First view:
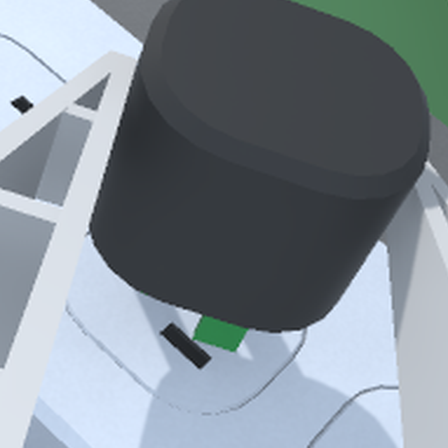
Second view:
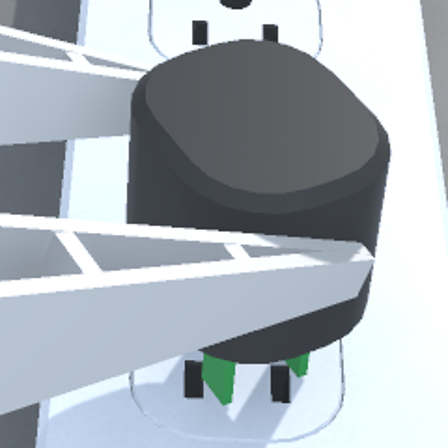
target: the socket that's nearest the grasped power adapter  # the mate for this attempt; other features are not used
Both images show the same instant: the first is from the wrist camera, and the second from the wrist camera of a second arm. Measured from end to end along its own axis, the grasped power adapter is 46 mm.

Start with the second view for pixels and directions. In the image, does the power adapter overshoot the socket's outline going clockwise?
No.
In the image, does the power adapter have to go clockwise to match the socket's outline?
Yes.
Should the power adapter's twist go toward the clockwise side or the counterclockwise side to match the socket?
clockwise
